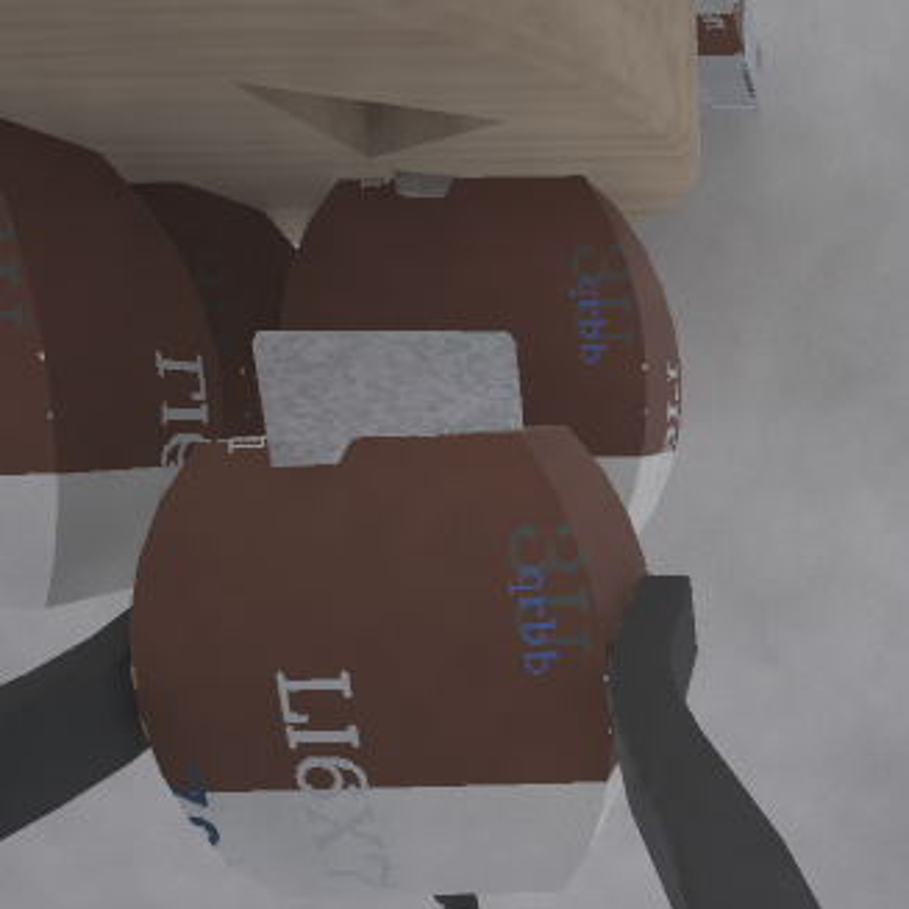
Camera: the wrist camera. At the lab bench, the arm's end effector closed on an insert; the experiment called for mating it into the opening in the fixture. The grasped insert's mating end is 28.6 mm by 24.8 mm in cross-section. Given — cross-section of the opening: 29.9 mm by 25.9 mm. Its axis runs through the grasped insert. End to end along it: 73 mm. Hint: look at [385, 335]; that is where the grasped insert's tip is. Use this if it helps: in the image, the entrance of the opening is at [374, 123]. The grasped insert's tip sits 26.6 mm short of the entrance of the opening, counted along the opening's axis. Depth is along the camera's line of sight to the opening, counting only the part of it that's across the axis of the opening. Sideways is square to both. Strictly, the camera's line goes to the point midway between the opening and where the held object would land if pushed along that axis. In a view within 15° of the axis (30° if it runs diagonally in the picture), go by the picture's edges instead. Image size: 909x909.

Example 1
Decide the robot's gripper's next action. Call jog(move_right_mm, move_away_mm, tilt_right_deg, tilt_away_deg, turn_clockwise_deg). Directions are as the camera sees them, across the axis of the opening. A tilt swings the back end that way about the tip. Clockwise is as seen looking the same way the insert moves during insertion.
jog(1.1, 4.7, -2, -1, -1)
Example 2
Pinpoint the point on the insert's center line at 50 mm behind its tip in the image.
[432, 705]
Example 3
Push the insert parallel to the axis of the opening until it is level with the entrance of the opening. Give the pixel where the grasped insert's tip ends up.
[364, 111]
